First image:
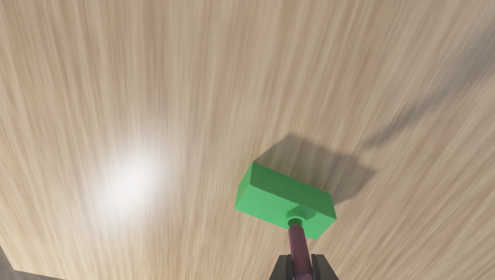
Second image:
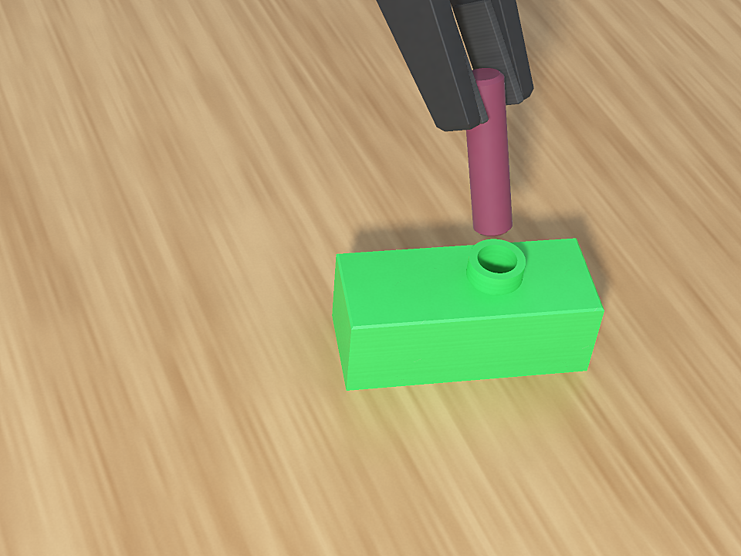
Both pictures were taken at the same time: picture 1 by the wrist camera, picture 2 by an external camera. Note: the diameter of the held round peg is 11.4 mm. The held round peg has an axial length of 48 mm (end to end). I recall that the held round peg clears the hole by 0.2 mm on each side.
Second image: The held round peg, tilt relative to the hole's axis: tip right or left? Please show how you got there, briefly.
Tip at [493, 229]
30 mm back along its center line: [486, 133]
If it were straight, that would be at [507, 149]
The difference has a component of 23.9 px left
At about 3.65 px/mm, that's 23.9 / 3.65 = 6.5 mm
Its tail end leans asin(6.5 / 30) = 13° that way, so its tip points right
Final answer: right
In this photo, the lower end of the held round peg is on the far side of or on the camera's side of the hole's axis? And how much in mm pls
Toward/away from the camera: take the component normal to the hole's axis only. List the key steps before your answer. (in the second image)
The second image: tip at [493, 229], hole at [497, 258]
The first image: tip at [295, 230], hole at [295, 223]
Let g be the gap along the axis, d the offset away from the second image's camera, and s the offset to the right in the second image
s ≈ -2.9 mm
In the second image it looks 8.2 mm out along the axis: 0.72 g + 0.69 d = 8.2
In the first image it looks 4.8 mm out along the axis: 0.76 g - 0.39 d + 0.52 s = 4.8
Solving: g = 9.4 mm, d = 2.1 mm
Final answer: far side, 2.1 mm
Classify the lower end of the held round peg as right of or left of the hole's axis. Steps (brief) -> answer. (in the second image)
Tip at [493, 229], hole at [497, 258]
Gap along the axis ≈ 9.4 mm
Pushed straight in, it lands at [488, 252]
Its miss has a component of 9.8 px left
Scale that way ≈ 3.42 px/mm
Offset = 9.8 / 3.42 = 2.9 mm
Final answer: left
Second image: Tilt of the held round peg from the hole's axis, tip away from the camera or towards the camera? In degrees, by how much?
towards, 14°
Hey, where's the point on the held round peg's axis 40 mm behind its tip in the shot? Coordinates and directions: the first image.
[302, 269]
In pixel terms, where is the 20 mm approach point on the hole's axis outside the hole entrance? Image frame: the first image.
[297, 246]
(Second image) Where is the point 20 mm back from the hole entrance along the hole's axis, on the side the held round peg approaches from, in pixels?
[507, 208]
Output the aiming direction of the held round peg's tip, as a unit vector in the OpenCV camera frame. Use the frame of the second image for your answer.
[0.10, 0.86, 0.50]
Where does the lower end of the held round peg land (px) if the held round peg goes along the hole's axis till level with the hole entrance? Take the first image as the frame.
[295, 220]
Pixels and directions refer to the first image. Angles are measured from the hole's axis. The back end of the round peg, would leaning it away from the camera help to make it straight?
Yes
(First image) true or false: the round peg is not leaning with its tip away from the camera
false
